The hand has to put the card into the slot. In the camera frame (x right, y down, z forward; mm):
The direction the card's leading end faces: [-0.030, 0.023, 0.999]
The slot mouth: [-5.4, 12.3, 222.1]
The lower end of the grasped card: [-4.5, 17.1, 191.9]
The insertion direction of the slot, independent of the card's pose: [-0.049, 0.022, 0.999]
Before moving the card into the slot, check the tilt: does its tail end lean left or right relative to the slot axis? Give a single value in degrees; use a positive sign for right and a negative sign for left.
-1

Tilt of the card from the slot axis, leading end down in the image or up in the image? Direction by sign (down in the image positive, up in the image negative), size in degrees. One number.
0

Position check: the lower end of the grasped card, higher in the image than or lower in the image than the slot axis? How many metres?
Lower, 0.005 m

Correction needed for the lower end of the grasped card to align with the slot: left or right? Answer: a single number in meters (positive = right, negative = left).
+0.001
